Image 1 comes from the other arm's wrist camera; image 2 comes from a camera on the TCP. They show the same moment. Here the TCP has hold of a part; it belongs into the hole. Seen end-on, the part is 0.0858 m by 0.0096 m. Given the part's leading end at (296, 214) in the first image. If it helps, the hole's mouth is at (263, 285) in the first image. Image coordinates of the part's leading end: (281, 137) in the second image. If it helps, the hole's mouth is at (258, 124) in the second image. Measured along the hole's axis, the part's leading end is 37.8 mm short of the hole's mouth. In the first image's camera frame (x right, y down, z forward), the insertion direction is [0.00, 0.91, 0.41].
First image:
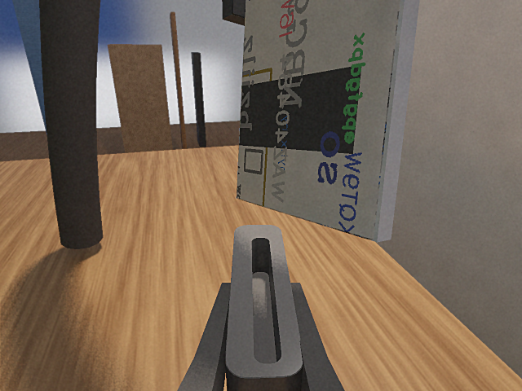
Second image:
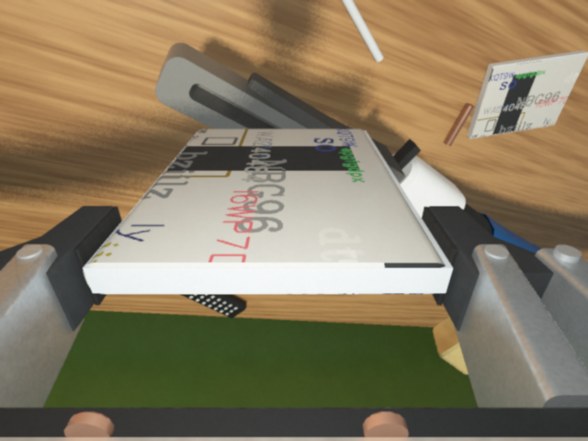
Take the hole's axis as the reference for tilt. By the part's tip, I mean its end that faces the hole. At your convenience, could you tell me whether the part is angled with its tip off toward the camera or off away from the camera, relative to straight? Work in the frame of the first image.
Toward

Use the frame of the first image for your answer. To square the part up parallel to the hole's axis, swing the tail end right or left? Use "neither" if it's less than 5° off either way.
neither

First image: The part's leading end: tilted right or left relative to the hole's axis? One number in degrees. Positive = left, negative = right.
2

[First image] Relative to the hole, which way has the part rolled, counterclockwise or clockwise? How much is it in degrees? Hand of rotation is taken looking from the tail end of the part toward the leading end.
Counterclockwise, 33°

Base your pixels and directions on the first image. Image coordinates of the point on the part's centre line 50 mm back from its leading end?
(305, 92)

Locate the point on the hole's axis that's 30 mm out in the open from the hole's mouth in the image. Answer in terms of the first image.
(263, 229)

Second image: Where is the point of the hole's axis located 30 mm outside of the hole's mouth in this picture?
(264, 149)

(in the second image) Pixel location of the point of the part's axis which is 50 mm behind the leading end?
(277, 177)

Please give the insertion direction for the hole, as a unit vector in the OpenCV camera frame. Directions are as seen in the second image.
[-0.18, -0.66, 0.73]

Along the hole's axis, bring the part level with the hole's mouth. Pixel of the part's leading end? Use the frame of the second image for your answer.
(271, 107)

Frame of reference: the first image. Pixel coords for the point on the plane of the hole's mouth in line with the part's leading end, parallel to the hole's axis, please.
(292, 286)
